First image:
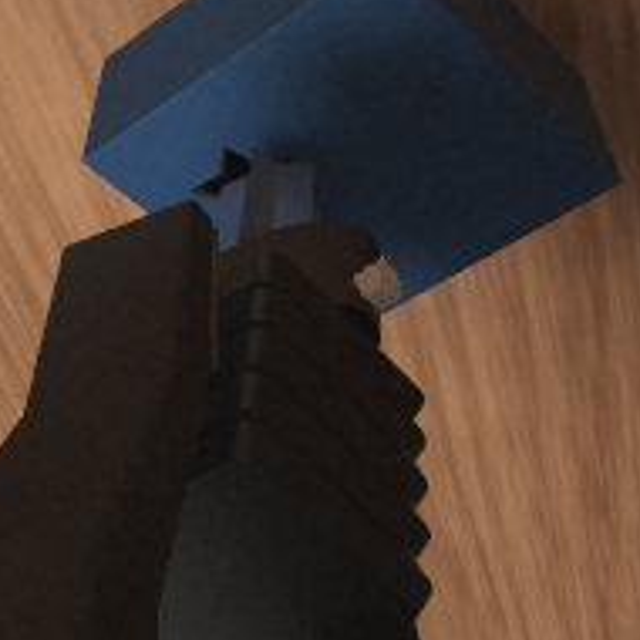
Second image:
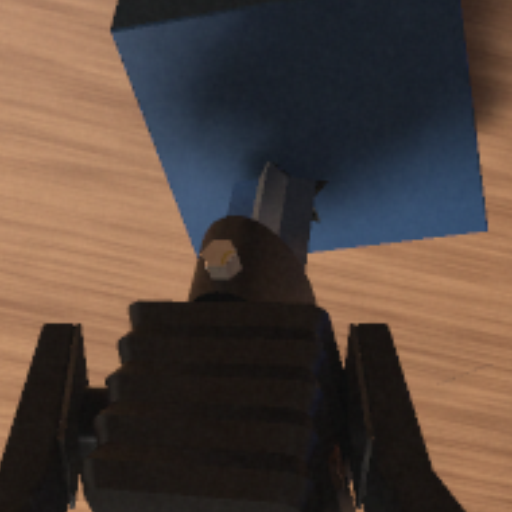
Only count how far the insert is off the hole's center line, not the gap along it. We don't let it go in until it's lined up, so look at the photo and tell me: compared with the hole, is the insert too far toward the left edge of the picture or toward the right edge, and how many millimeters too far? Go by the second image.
Toward the left edge, 1.1 mm

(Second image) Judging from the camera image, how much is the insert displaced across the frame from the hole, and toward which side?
1.1 mm toward the left

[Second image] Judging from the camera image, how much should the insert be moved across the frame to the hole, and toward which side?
1.1 mm toward the right

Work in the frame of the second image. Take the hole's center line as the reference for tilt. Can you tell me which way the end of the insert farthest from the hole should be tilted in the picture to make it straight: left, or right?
Right

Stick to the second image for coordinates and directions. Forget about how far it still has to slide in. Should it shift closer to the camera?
No

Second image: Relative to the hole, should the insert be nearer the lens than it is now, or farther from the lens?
Farther
